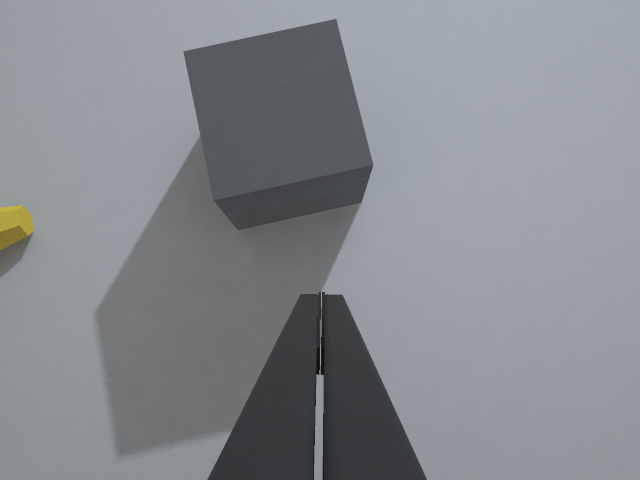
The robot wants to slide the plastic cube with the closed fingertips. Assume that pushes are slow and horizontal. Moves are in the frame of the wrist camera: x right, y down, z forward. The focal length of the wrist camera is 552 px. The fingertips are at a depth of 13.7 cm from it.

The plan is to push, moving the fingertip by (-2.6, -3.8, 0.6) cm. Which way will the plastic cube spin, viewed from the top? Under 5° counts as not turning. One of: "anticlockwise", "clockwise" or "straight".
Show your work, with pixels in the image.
The push goes from (321, 304) to (221, 155).
In the image, it goes mostly up.
The center of mass is at (282, 135). Projected to the push's height, it's at (281, 130).
The push's line passes left of the center of mass.
Pushing up, left of the center of mass, turns it clockwise.
Answer: clockwise

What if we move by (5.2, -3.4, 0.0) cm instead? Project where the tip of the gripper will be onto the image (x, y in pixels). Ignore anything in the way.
(532, 166)

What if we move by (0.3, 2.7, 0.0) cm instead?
(334, 411)
